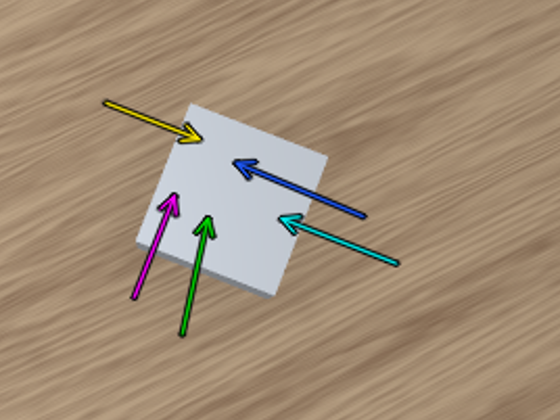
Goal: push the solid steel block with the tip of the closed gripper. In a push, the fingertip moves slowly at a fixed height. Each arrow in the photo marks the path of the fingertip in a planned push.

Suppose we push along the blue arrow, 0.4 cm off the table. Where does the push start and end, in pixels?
From [363, 216] to [236, 163]

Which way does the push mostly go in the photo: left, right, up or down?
left

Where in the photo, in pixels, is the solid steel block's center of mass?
[230, 203]

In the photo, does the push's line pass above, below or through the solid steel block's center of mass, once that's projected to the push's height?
Above it

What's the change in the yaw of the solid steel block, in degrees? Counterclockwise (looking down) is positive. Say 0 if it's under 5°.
38
